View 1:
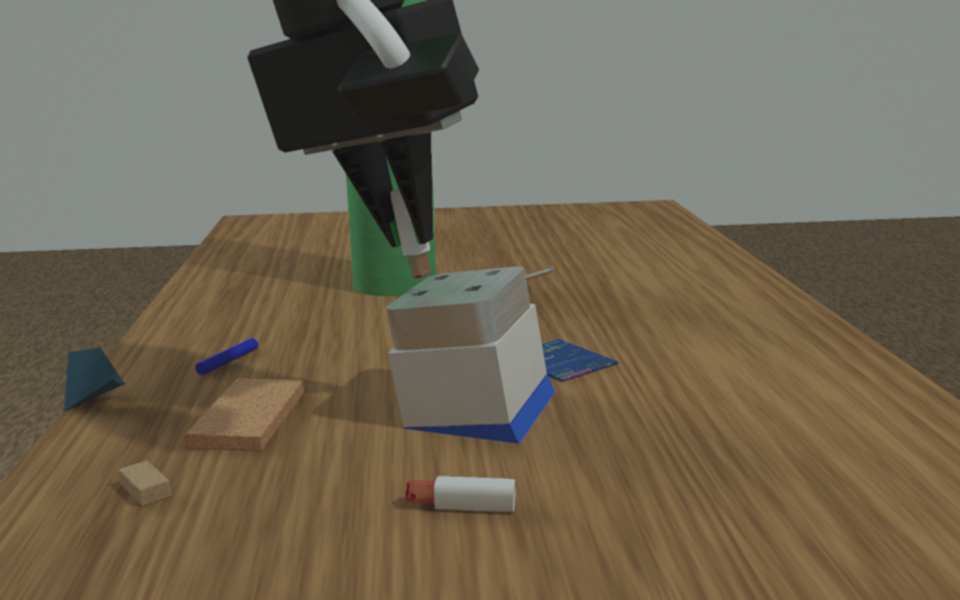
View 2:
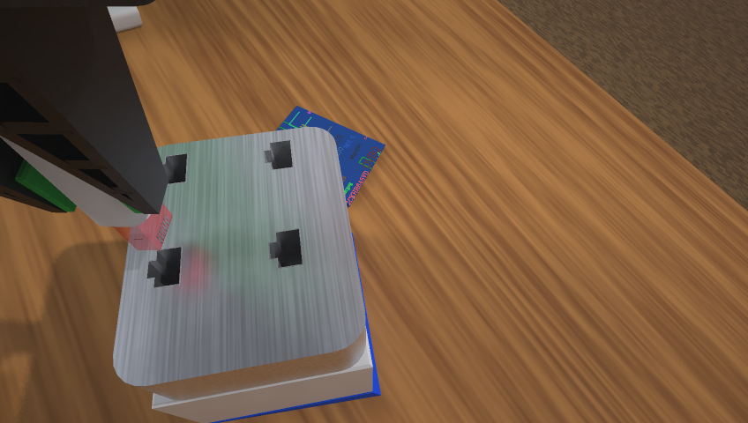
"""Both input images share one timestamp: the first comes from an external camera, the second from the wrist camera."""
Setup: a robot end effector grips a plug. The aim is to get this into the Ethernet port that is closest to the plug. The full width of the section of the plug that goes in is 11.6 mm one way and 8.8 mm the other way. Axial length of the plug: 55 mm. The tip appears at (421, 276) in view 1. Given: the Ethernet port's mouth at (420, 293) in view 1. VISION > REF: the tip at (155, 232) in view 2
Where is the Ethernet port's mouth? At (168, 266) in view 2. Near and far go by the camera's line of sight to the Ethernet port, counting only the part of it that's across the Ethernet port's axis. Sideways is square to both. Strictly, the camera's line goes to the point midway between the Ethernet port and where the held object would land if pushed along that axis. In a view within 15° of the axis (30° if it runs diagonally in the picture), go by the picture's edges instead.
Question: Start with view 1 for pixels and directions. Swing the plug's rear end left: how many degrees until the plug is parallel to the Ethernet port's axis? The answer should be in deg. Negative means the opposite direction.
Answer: -1

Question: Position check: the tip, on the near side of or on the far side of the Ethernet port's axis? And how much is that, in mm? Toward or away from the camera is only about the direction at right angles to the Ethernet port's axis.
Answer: Far side, 6.0 mm

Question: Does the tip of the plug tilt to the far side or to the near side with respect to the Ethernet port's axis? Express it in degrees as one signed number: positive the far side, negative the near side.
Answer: -2

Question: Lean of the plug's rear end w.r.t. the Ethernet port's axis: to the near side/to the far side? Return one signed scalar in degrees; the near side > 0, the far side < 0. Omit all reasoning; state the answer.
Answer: -2

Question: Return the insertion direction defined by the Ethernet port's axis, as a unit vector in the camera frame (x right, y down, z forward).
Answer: [0.17, 0.96, 0.24]

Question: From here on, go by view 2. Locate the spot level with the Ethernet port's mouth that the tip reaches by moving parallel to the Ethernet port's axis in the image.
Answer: (169, 247)

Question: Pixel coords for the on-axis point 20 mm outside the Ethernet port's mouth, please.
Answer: (136, 234)

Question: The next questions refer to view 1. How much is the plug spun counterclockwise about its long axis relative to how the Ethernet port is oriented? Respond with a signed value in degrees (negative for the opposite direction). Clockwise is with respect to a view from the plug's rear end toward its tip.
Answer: -12

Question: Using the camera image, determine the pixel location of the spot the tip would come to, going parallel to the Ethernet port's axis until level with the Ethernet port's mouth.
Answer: (424, 290)

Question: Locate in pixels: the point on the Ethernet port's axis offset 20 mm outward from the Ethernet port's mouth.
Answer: (414, 262)

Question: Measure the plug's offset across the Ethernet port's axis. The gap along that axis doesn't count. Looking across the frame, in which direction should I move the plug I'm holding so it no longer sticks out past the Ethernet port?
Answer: To the left.

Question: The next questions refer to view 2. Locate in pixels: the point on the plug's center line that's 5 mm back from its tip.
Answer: (147, 223)

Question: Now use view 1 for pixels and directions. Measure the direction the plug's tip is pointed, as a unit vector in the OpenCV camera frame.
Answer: [0.19, 0.96, 0.20]

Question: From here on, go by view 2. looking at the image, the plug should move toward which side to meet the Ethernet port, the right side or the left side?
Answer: the left side

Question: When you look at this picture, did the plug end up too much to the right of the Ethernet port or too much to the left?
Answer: right

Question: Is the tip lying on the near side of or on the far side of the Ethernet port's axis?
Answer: Far side
